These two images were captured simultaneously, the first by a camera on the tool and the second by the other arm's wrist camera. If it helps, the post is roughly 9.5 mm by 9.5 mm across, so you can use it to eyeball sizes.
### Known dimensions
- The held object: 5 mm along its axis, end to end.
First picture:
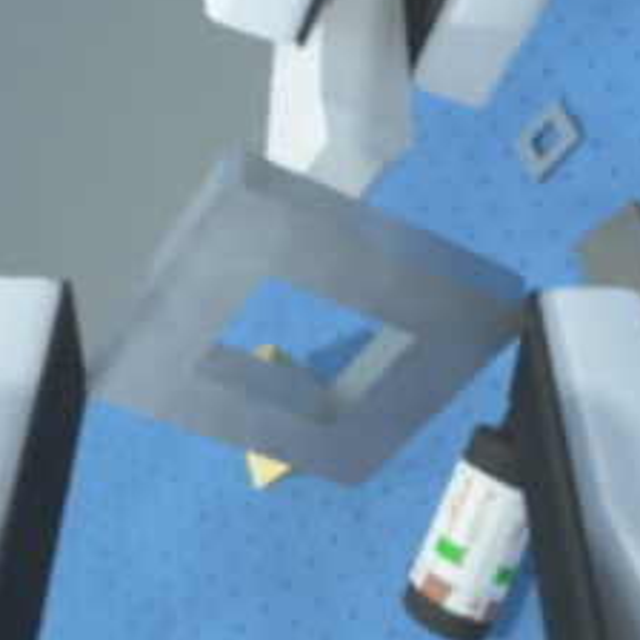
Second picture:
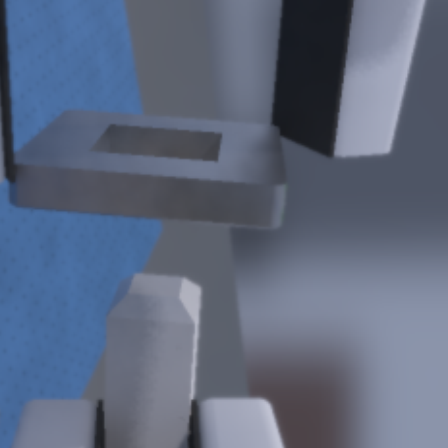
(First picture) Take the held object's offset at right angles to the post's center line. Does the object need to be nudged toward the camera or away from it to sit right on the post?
Toward it
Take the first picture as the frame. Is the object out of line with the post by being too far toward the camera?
No
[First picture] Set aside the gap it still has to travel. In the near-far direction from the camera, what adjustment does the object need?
Move it nearer the camera.
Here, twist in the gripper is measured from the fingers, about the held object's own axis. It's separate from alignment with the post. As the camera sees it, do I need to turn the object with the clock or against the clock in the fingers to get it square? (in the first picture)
against
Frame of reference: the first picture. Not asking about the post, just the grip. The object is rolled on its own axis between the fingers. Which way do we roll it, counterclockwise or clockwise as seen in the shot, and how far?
Counterclockwise, 29°
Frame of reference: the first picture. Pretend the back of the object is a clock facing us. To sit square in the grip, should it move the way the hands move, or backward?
It should move backward, 29°.
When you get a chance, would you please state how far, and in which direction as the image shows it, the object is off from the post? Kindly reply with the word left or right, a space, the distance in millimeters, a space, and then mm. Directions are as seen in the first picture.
left 3.0 mm
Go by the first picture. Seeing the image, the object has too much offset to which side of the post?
The left
